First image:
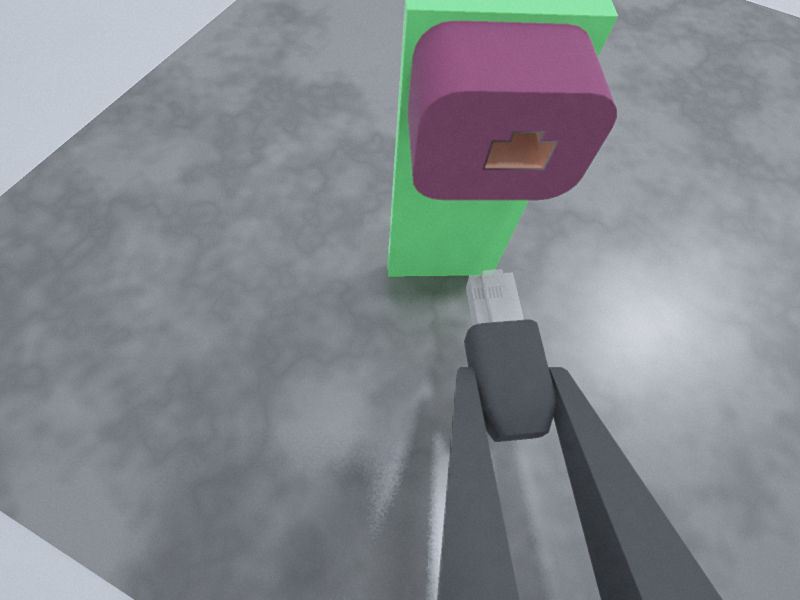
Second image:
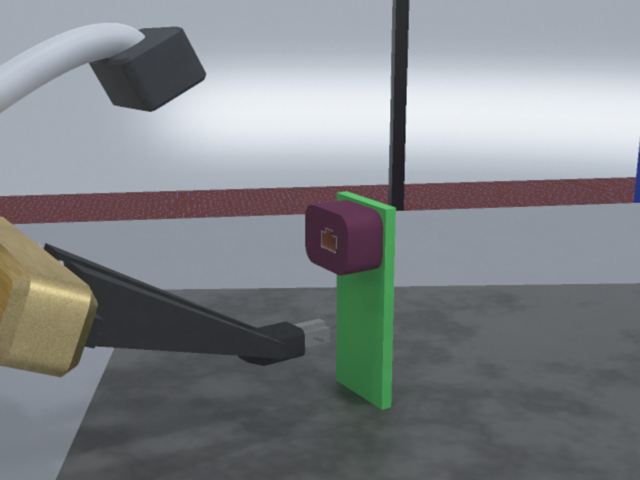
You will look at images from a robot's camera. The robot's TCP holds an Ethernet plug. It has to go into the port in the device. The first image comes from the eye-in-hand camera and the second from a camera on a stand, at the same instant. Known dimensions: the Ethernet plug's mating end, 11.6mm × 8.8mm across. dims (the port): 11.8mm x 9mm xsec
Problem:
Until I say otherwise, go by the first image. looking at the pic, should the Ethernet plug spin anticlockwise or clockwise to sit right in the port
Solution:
clockwise

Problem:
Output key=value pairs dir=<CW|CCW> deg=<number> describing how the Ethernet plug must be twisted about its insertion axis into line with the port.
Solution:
dir=CW deg=3

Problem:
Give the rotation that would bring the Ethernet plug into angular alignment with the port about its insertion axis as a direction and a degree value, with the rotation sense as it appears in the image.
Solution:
clockwise 3 deg

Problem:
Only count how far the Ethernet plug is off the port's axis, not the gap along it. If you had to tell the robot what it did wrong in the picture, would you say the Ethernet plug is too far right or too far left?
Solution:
I'd say it's too far left.

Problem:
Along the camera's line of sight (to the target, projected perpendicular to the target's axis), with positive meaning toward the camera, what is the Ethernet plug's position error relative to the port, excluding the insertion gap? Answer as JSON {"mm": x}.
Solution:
{"mm": -39.0}

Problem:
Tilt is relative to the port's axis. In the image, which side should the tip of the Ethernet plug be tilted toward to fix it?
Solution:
Right

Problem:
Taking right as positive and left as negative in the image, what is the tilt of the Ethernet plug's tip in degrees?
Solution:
-2°
